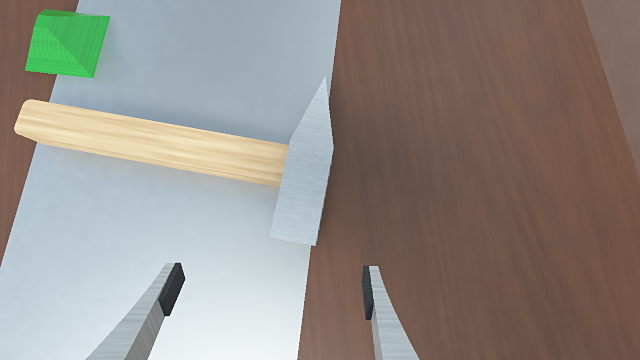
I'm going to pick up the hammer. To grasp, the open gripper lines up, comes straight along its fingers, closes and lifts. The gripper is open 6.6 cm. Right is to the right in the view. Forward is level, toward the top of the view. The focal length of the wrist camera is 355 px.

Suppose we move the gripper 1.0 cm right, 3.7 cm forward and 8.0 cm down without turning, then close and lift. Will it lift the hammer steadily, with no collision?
No.

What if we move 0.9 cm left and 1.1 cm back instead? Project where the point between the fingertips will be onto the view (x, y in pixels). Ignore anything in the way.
(246, 302)

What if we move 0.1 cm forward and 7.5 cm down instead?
(290, 263)
